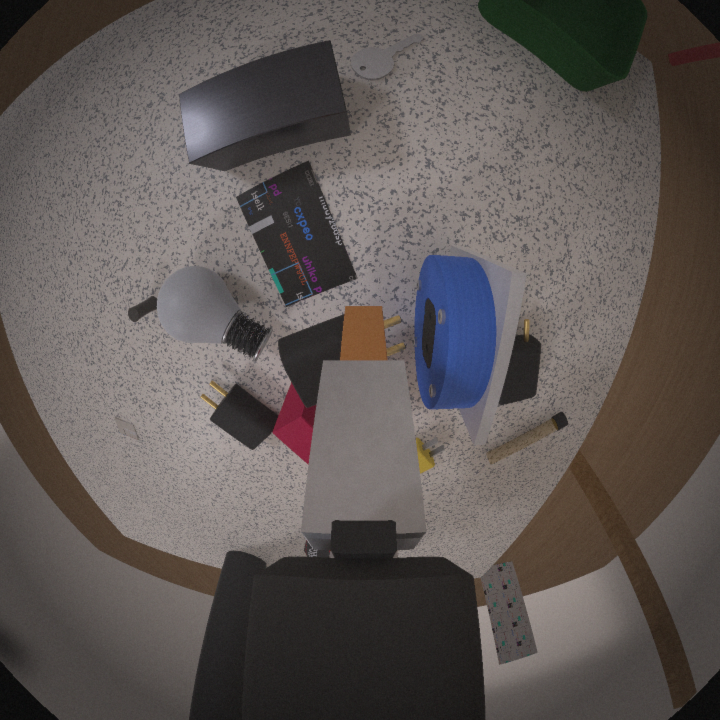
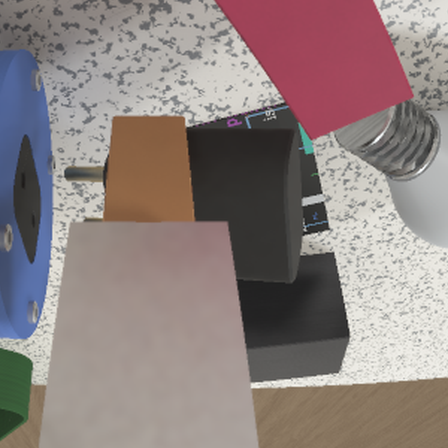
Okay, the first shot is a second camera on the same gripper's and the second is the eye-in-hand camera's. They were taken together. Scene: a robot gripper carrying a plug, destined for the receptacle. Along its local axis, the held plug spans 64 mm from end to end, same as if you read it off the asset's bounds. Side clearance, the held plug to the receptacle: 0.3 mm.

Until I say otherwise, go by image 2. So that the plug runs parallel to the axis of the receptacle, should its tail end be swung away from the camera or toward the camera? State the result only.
Away
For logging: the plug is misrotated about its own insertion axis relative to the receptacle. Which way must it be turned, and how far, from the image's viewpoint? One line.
counterclockwise 13 degrees
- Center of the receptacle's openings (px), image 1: x=428, y=332
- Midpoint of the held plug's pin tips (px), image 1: x=402, y=332
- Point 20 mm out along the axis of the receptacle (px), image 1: x=392, y=332
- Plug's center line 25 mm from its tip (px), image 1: x=360, y=348
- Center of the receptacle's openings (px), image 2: x=28, y=200
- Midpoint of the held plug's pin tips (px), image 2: x=76, y=199
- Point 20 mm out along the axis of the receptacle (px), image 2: x=95, y=200
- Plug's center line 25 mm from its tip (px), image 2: x=155, y=202
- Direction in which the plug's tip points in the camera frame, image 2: [-0.93, -0.04, 0.37]
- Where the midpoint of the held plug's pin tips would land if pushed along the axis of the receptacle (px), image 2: x=28, y=199
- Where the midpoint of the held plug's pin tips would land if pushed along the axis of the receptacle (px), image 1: x=428, y=332
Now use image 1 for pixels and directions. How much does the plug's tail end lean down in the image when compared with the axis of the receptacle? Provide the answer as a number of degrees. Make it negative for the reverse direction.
20
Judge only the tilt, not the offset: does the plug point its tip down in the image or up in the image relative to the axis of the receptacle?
Up
